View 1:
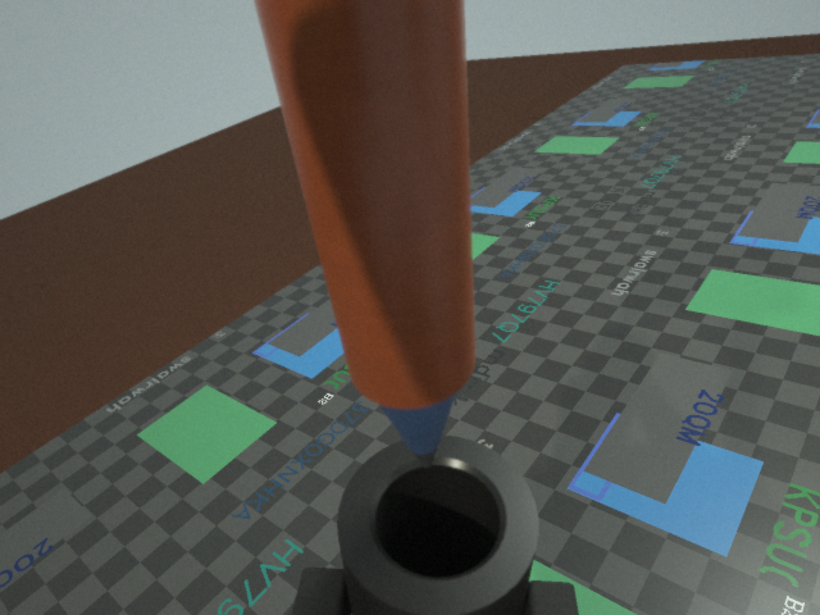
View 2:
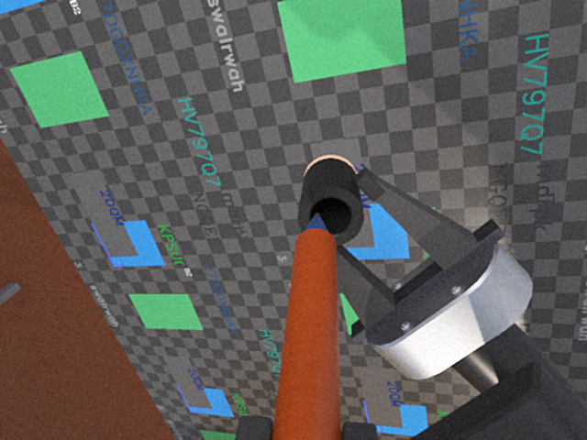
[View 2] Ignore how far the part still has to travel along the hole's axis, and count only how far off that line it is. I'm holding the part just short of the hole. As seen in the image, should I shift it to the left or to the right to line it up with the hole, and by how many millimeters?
To the right, 6.5 mm
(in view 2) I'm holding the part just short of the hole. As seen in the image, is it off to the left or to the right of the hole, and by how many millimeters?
To the left, 6.5 mm
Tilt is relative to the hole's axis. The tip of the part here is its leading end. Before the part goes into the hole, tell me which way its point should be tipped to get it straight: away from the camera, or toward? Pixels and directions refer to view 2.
Away
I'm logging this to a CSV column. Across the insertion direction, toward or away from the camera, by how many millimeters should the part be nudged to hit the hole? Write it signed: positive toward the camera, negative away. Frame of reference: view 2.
-3.1
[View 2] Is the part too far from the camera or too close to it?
Too close to the camera, by 3.1 mm.
